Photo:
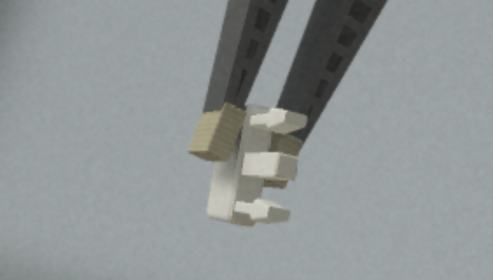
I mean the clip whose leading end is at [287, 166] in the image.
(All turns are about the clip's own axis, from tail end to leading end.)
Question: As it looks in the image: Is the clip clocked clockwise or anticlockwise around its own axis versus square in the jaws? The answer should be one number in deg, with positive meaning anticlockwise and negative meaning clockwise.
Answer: +12
